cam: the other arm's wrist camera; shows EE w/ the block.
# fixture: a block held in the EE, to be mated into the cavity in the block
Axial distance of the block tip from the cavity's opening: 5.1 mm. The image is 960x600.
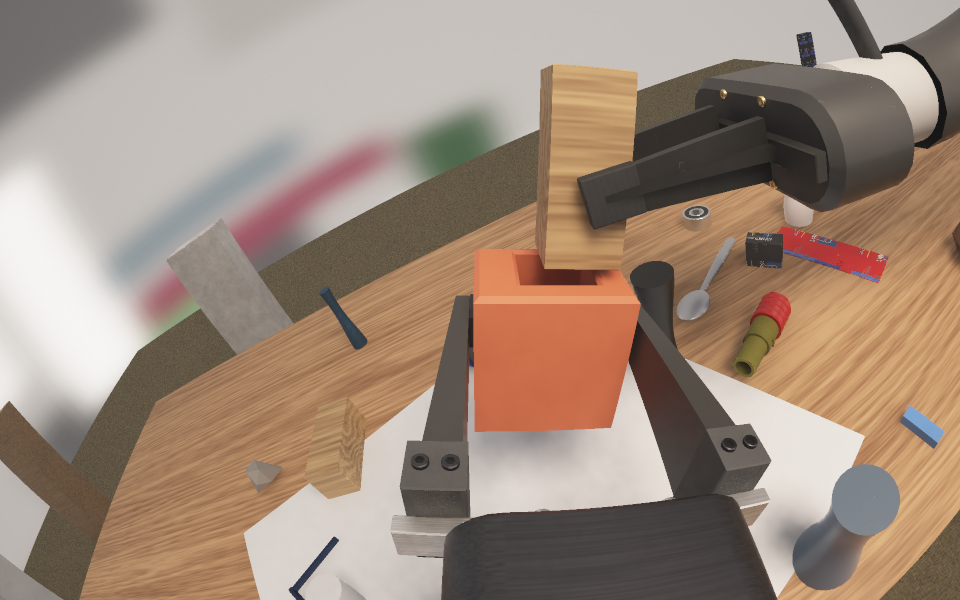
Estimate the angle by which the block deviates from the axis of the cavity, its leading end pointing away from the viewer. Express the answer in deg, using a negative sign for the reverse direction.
-3
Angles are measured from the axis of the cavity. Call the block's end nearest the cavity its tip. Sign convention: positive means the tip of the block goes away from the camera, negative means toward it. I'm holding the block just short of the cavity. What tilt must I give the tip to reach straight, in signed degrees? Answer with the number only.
3
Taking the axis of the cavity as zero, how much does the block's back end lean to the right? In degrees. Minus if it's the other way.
-1
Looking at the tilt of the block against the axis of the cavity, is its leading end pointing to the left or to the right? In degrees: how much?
1° right
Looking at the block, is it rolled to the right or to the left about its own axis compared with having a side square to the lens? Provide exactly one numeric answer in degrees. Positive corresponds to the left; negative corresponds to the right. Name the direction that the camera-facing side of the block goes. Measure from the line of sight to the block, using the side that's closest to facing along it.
-14
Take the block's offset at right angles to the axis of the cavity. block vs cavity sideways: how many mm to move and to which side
9 mm, left
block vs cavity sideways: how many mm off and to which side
9 mm, right
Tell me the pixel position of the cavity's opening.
(554, 266)
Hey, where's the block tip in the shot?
(575, 256)
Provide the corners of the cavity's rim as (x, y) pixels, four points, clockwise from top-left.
(514, 251), (582, 252), (599, 283), (520, 283)
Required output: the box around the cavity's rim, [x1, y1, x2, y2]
[514, 251, 599, 283]
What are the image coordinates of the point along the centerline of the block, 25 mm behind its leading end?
(579, 204)
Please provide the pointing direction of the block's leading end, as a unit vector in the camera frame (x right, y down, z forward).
[0.00, 0.89, 0.45]
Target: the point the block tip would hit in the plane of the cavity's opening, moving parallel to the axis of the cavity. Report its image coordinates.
(574, 266)
